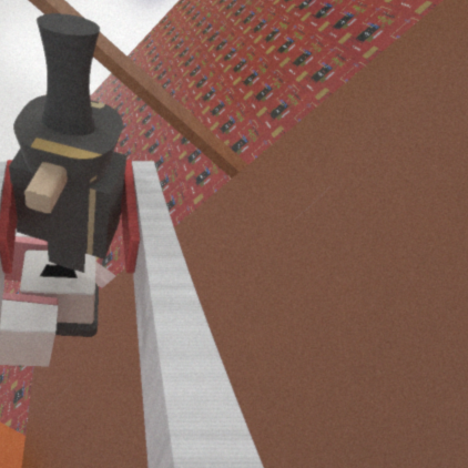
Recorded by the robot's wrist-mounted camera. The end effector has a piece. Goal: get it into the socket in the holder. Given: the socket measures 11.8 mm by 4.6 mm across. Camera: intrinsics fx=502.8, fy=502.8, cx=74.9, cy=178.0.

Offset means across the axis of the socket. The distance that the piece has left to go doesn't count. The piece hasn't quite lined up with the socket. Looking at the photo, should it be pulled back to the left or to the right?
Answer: It should be pulled back to the left.
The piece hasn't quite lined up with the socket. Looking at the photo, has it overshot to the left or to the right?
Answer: It has overshot to the right.
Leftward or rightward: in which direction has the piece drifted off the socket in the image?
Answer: Rightward
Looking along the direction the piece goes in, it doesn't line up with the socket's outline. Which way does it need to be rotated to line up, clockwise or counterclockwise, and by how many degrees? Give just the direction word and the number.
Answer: counterclockwise 17.3
